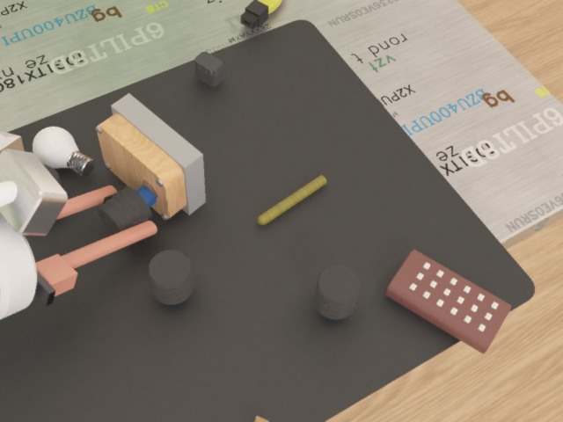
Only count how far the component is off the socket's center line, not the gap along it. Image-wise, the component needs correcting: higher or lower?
Higher
